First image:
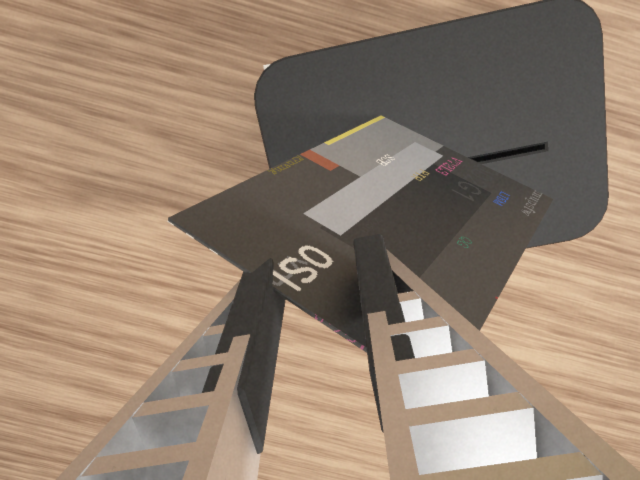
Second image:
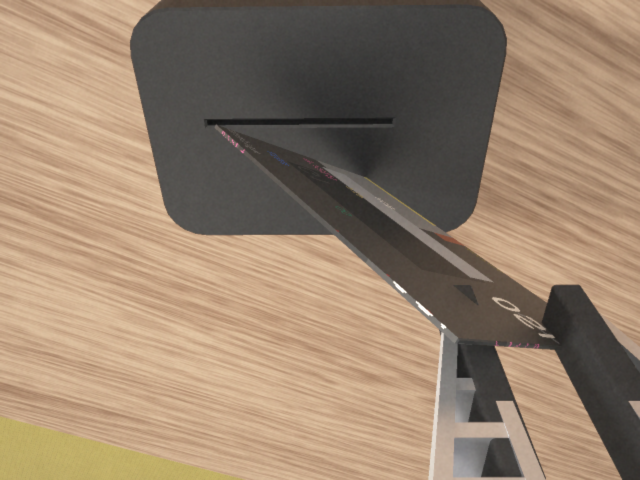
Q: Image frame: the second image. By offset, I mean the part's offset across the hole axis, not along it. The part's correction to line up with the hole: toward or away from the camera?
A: Toward
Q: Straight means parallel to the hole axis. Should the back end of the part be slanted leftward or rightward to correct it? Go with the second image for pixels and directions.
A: It should be slanted leftward.
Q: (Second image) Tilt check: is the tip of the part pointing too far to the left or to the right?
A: left
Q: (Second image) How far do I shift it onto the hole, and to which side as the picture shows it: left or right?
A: 0.7 mm to the left
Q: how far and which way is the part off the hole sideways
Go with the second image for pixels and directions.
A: 0.7 mm right
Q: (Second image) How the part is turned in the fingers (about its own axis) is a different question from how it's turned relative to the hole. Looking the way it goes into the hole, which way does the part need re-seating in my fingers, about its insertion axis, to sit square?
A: Counterclockwise
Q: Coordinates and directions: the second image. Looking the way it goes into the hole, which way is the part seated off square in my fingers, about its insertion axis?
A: Clockwise
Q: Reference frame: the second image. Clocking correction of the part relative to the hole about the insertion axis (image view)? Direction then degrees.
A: CCW 31 deg
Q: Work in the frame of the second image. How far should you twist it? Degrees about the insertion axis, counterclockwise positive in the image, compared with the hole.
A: +31
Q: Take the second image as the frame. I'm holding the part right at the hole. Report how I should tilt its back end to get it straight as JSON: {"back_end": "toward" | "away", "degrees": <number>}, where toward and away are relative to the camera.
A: {"back_end": "away", "degrees": 6}
